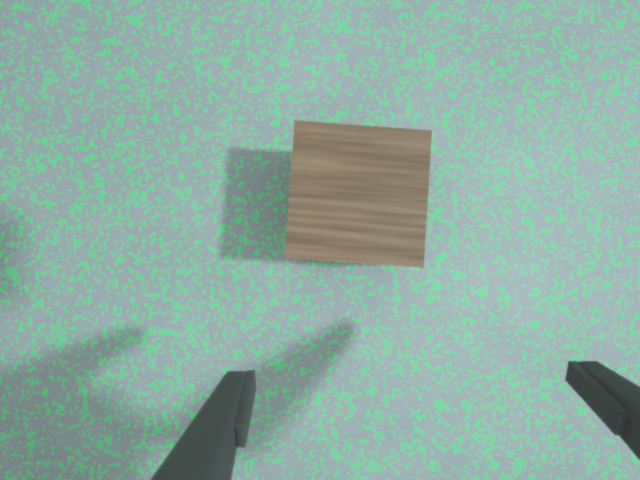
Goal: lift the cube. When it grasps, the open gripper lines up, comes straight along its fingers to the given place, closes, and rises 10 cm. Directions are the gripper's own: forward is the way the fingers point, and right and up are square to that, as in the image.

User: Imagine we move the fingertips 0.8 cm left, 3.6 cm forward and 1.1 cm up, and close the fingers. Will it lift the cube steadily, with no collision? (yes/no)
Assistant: no

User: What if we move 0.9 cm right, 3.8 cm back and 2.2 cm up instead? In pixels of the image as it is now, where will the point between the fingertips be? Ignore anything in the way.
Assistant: (523, 396)

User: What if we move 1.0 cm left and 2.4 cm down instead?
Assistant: (373, 450)

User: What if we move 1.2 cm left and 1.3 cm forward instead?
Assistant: (359, 348)
